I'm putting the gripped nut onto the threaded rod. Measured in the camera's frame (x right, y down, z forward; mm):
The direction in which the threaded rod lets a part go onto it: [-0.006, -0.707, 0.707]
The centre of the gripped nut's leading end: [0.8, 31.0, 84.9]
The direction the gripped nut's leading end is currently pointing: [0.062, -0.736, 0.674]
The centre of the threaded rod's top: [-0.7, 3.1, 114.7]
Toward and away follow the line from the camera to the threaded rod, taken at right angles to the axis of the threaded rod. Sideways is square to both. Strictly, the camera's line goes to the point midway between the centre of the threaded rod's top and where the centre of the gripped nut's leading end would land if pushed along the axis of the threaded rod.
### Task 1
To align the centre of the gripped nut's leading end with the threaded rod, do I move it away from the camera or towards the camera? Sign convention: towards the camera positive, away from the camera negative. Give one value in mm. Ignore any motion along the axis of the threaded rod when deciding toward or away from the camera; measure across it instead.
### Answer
-1

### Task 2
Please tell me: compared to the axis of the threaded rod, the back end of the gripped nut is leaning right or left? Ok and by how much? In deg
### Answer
4° left

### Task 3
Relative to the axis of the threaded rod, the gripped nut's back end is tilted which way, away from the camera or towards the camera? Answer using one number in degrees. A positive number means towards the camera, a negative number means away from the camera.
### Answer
-3
